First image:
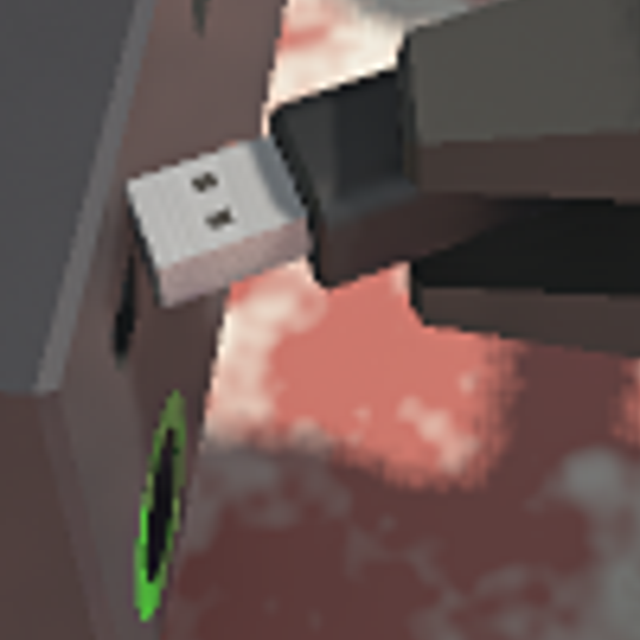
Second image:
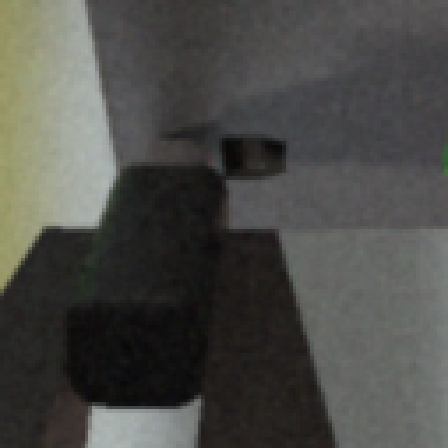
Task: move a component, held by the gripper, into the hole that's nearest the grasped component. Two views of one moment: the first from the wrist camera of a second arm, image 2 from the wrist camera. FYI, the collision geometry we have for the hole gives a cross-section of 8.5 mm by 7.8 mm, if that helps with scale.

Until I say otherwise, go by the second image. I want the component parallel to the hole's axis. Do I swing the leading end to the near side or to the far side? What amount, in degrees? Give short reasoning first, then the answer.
If it were straight, the component would be seen about 51° from end-on
It's seen about 23° from end-on
Its tail end leans 51 - 23 = 28° to the near side, so its leading end points to the far side
Answer: 28 deg to the near side

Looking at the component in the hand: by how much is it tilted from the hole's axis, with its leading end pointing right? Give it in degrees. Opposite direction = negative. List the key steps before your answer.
Leading end at [182, 169]
30 mm back along its center line: [153, 284]
If it were straight, that would be at [167, 388]
The difference has a component of 16.2 px left
At about 9.64 px/mm, that's 16.2 / 9.64 = 1.7 mm
Its tail end leans asin(1.7 / 30) = 3° that way, so its leading end points right
Answer: 3
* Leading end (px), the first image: [143, 253]
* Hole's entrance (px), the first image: [126, 314]
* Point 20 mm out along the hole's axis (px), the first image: [382, 340]
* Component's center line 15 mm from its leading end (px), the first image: [331, 187]
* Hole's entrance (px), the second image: [253, 157]
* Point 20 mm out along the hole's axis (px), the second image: [249, 296]
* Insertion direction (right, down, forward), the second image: [0.01, -0.77, 0.64]
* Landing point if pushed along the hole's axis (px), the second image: [182, 156]
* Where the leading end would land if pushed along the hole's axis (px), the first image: [117, 250]

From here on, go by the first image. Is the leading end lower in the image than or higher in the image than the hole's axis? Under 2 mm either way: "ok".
Higher

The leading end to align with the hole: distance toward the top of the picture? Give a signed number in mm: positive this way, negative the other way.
-4.6
